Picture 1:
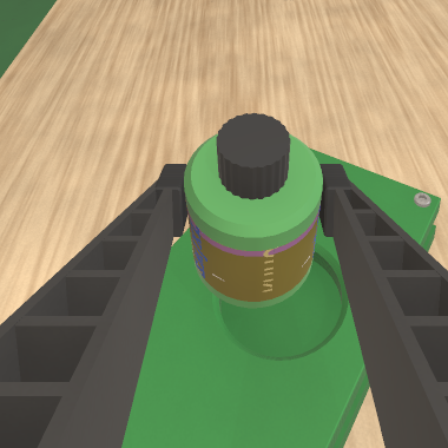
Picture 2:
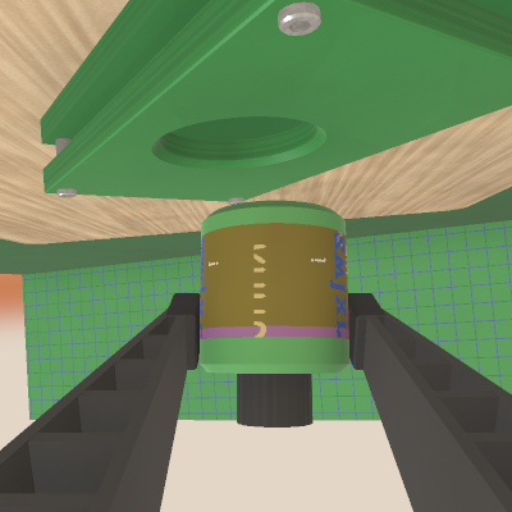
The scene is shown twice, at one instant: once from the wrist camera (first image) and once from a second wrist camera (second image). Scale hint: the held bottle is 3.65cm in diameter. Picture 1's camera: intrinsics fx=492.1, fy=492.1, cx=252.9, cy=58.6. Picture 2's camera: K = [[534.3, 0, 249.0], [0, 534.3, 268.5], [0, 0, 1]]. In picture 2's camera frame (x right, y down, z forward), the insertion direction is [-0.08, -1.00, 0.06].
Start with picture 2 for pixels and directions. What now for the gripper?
Tilt the held bottle's tail end 4° right and 6° away from the camera, pivoting on its leading end. Shift the held bottle 7.1 mm left. Then guide it straight in.
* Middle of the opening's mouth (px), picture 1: (279, 289)
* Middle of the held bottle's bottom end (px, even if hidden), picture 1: (253, 251)
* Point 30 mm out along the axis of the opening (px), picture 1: (274, 228)
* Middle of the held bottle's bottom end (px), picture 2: (273, 218)
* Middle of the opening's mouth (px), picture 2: (239, 147)
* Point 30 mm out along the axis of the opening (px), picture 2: (248, 263)
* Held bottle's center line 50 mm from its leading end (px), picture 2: (274, 420)
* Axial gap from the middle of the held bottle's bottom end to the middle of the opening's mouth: 19.0 mm
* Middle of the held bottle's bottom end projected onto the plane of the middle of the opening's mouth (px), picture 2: (267, 145)
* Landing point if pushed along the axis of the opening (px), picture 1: (257, 288)
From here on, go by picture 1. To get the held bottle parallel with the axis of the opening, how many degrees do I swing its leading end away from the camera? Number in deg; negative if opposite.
-6
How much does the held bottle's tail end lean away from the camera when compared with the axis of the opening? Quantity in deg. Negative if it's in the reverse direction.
-6
